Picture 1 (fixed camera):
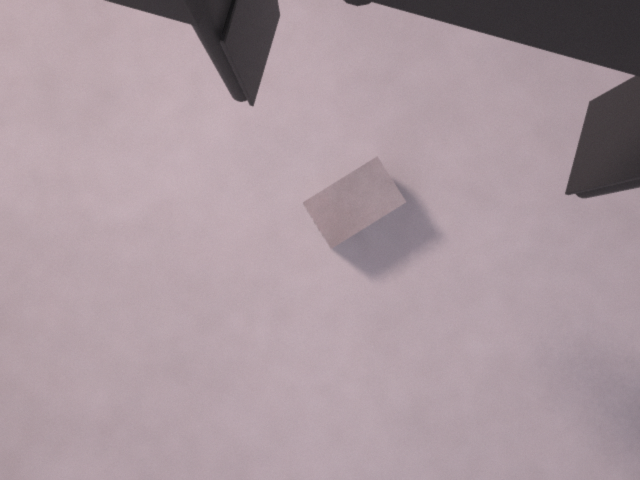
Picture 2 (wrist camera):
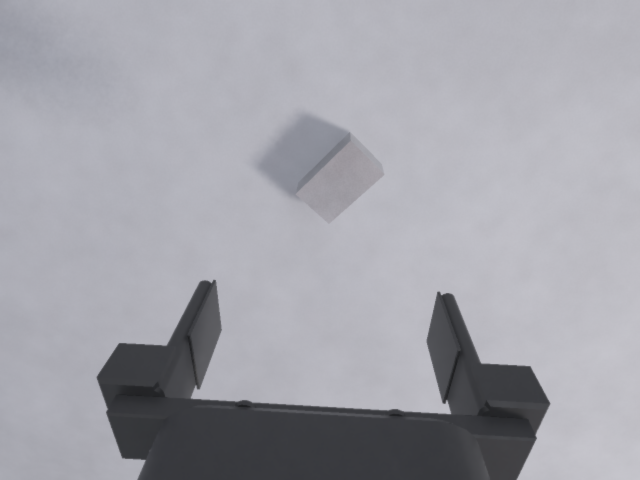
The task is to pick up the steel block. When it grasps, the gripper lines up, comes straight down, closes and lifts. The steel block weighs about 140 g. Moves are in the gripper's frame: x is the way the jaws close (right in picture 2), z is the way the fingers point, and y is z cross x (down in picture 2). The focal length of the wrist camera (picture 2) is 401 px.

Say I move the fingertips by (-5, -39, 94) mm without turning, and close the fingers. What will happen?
A finger catches its edge, and pushes it aside.

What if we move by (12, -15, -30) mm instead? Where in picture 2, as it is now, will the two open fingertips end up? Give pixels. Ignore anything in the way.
(228, 335) and (508, 350)

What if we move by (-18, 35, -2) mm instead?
(181, 376) and (370, 387)

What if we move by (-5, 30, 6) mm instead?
(218, 354) and (404, 364)

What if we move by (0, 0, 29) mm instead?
(237, 260) and (417, 270)
